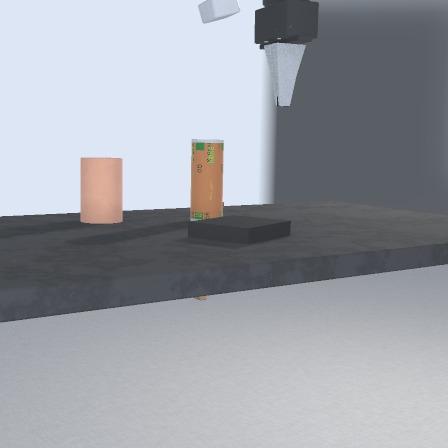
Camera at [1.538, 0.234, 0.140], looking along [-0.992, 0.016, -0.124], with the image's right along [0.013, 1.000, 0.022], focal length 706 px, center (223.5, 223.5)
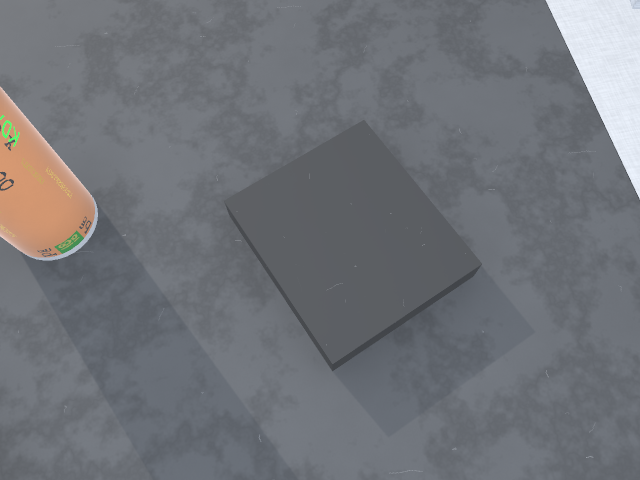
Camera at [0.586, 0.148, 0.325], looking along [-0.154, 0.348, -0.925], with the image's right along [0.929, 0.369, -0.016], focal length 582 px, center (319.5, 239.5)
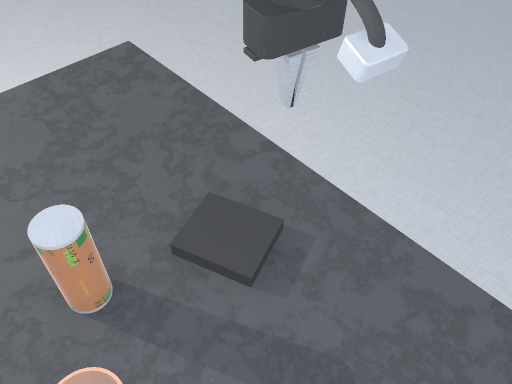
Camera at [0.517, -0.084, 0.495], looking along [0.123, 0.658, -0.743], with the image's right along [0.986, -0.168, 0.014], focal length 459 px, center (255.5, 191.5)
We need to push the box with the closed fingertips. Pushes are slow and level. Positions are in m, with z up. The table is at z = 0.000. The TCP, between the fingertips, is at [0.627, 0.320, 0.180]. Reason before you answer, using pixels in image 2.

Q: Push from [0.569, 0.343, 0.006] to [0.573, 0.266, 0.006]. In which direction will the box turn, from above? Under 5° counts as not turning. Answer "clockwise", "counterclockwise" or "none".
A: Center of mass: [349, 238]
Path: [417, 156] to [383, 266]
Looking along the push, its line passes 0.024 m left of the center of mass.
Pushing on the left turns it clockwise.
Answer: clockwise
